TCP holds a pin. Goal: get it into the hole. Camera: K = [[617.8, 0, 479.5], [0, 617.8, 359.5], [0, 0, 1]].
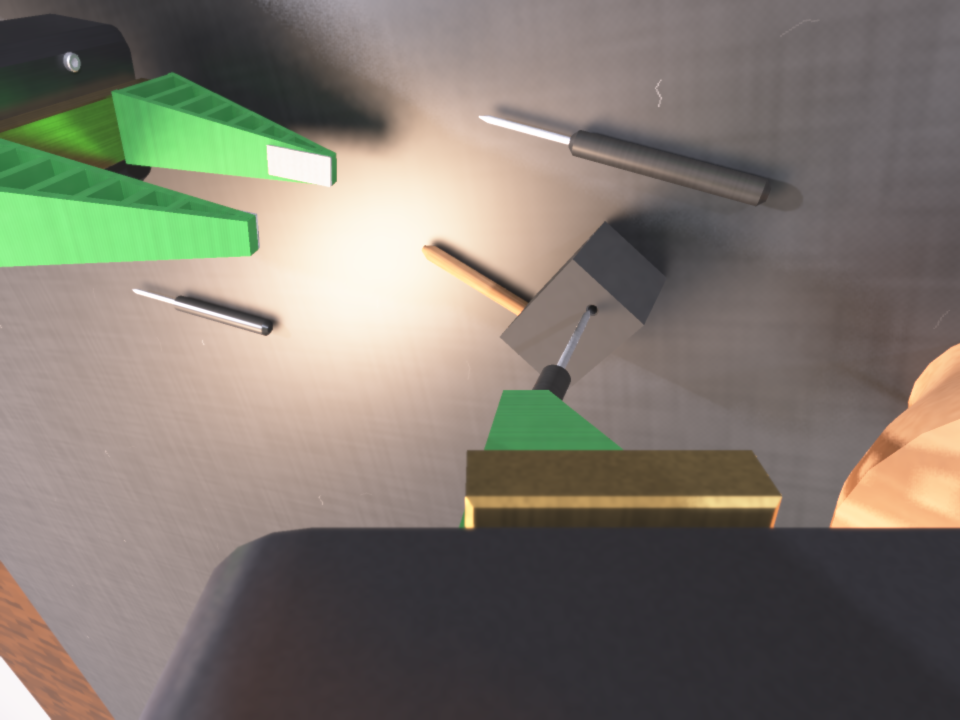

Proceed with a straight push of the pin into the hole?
Not yet. Tilt the pin's rear end 2° to the left and 5° toward the top of the picture, pivoting on its tip. Move the pin 0.8 mm to the right. Then slide it straight in.

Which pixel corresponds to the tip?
[589, 310]

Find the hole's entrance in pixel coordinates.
[592, 310]

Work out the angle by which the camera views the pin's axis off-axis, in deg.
34

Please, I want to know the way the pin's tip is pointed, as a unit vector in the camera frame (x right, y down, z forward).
[0.38, -0.57, 0.73]

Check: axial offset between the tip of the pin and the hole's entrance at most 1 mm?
Yes

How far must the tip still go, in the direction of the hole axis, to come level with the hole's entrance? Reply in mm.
0.2 mm

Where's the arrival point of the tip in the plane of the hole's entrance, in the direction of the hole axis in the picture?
[589, 310]

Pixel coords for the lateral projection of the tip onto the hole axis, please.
[592, 310]
